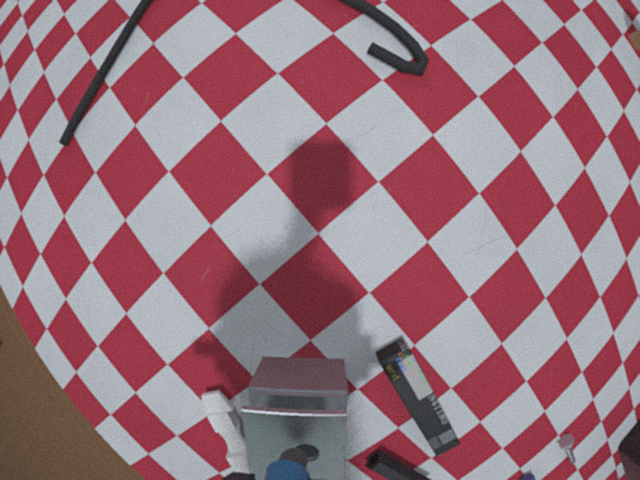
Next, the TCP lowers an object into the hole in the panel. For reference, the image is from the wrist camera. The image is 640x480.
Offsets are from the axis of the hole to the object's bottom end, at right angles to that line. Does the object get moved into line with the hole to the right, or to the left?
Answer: right

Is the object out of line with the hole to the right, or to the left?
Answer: left

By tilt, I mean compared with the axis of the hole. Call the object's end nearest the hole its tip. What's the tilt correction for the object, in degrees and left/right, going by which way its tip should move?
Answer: 6.7° left

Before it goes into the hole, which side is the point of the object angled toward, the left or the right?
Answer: It's angled toward the right.

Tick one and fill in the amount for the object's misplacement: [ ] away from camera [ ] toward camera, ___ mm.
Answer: Toward camera, 3.3 mm

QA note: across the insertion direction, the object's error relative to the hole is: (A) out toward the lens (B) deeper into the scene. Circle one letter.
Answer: A

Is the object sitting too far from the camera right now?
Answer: No

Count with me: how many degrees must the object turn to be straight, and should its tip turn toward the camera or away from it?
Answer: 3.4 degrees, toward the camera.

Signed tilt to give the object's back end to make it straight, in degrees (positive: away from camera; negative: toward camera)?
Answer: +3.4°
